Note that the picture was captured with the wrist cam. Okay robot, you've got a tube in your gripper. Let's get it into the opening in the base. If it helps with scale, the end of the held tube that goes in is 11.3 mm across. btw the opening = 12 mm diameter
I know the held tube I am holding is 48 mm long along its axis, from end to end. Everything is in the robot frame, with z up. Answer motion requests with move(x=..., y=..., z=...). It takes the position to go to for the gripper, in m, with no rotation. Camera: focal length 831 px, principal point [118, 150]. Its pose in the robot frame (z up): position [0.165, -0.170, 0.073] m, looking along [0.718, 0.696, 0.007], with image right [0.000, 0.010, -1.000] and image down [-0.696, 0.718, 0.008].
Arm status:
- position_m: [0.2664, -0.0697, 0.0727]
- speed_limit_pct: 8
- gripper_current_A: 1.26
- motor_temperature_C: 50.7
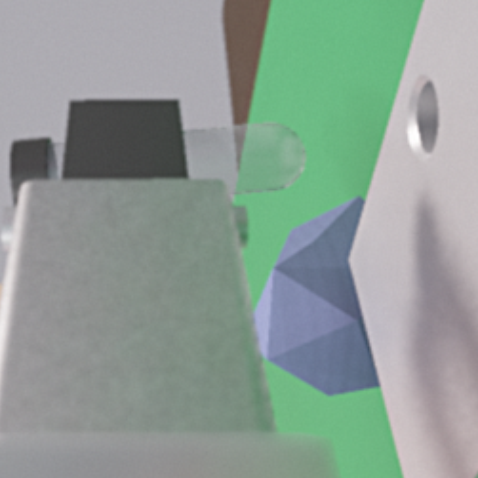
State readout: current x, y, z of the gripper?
[0.2664, -0.0697, 0.0727]
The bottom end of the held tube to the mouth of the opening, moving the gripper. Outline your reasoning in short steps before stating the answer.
Now at [0.2664, -0.0697, 0.0727]
Move by [0.0034, -0.0048, -0.0192]
x: 0.2664 + 0.0034 = 0.2698
y: -0.0697 - 0.0048 = -0.0745
z: 0.0727 - 0.0192 = 0.0535
So: move(x=0.2698, y=-0.0745, z=0.0535)
